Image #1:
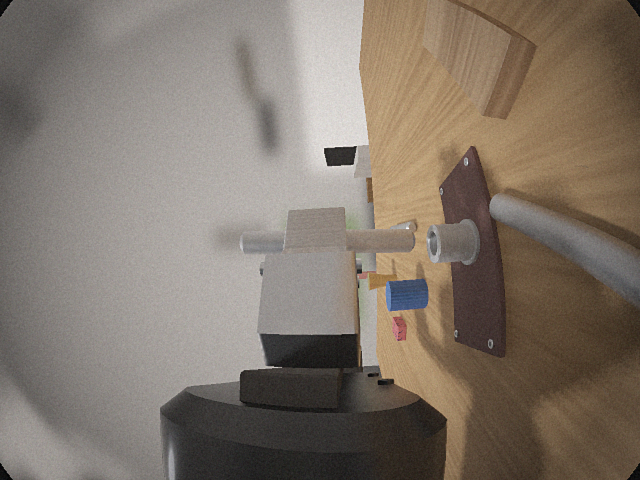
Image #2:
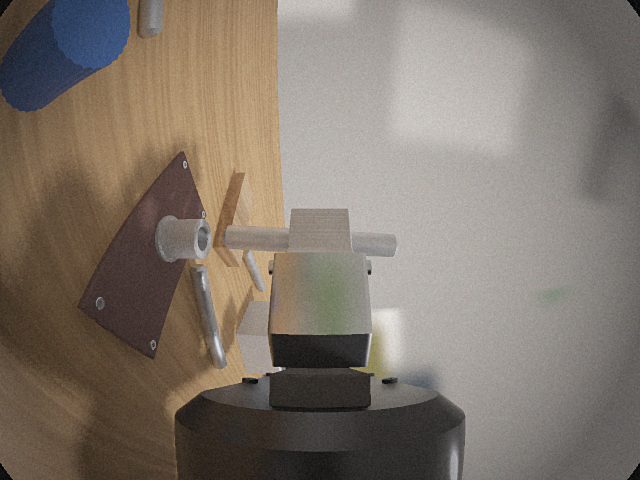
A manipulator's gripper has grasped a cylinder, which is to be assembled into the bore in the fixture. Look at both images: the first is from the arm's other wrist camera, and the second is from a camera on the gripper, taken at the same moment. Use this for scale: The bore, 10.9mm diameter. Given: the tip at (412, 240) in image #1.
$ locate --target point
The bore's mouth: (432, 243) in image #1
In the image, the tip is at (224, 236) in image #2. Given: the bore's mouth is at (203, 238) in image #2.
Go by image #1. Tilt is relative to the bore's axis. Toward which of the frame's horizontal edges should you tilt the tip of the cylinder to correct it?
Toward the top edge
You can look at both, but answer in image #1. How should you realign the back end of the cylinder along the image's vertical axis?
Tilt it down
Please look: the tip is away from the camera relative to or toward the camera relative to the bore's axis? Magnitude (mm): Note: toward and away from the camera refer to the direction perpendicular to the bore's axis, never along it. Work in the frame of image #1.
0 mm
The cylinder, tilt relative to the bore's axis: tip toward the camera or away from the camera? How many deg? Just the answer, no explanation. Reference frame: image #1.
away, 5 degrees
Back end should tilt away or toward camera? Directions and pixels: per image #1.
away
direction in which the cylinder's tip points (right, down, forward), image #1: [1.00, -0.01, 0.00]
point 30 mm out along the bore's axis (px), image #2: (268, 238)
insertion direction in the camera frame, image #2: [-1.00, 0.00, 0.00]
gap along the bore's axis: 10 mm
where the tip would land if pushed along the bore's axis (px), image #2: (205, 236)
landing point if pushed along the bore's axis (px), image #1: (432, 239)
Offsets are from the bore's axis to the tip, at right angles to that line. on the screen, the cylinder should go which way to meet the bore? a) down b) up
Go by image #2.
a
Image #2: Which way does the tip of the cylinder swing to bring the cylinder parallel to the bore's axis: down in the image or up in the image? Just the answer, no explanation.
down
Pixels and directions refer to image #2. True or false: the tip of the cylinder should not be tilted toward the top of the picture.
True
